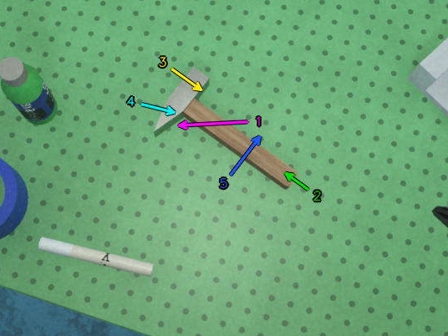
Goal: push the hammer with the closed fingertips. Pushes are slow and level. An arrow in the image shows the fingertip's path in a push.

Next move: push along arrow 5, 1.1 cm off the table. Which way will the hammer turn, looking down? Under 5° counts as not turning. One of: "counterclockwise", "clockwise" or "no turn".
counterclockwise

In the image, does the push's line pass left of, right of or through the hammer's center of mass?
Right of it

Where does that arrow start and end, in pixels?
From [230, 174] to [259, 137]
